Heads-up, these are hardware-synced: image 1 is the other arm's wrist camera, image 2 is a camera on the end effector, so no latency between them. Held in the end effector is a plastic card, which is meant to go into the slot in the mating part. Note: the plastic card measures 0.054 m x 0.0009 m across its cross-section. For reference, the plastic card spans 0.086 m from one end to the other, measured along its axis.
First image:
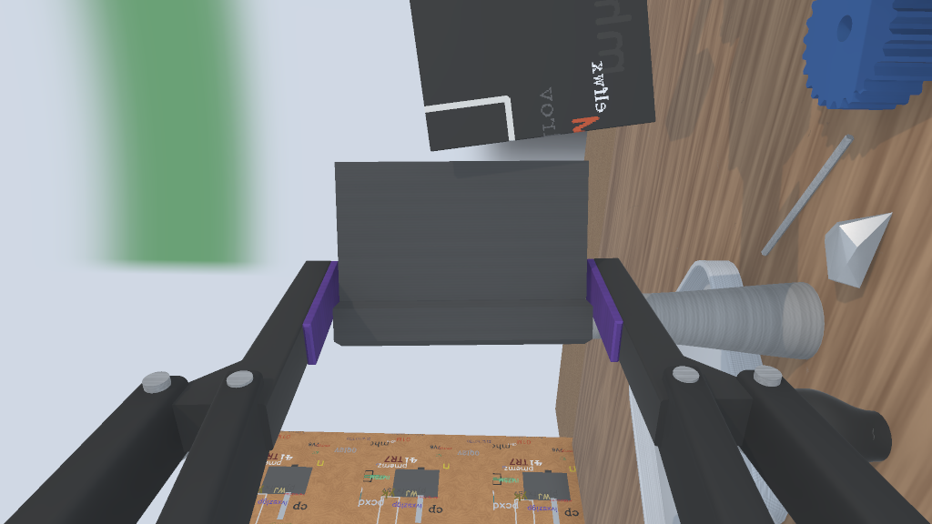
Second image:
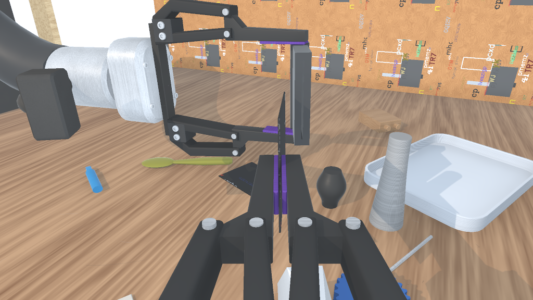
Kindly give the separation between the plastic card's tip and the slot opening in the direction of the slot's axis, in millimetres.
5.4

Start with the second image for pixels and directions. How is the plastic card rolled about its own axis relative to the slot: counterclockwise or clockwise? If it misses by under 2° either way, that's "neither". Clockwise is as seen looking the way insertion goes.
neither

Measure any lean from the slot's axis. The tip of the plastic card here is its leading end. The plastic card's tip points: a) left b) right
b

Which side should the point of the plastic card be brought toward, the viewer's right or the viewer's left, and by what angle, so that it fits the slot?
The viewer's left, 2°

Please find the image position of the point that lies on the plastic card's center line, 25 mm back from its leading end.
[283, 141]

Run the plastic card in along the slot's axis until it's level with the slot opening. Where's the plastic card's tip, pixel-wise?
[284, 128]

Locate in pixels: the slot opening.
[302, 101]

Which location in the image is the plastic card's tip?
[284, 131]

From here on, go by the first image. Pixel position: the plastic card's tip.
[542, 136]

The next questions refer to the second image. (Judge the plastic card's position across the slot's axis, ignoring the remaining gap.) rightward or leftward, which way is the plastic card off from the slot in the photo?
leftward

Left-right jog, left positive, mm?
-14.4 mm

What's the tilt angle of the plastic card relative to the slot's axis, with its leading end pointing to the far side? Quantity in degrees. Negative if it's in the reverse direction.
7

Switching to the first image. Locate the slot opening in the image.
[462, 161]

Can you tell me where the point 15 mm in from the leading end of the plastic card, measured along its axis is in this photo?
[535, 72]

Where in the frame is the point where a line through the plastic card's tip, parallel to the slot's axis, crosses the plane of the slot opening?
[542, 159]

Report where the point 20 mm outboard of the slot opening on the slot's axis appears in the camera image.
[461, 82]

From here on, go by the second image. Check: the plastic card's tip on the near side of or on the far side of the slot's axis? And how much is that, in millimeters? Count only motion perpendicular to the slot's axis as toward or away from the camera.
17.6 mm to the far side

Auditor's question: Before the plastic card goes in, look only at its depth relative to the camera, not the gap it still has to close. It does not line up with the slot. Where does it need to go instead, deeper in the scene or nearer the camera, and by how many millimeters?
Nearer the camera, 17.6 mm

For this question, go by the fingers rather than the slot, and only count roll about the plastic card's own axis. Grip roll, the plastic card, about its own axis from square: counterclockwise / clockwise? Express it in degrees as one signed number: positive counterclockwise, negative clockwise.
0

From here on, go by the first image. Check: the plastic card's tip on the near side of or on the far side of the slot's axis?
near side

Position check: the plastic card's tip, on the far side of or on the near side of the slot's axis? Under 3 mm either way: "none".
near side

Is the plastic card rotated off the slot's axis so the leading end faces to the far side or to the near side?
far side
